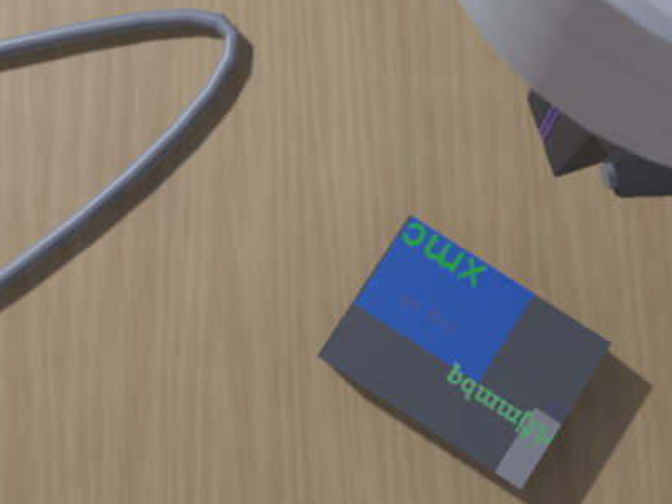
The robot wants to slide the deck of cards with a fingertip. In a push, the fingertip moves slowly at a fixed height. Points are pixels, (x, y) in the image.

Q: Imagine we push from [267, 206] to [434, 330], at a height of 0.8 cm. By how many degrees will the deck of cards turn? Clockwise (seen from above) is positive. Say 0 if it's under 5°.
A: 0

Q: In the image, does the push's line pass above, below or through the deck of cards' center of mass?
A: Through it

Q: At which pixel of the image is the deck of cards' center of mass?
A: [463, 350]

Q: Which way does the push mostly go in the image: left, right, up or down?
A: right
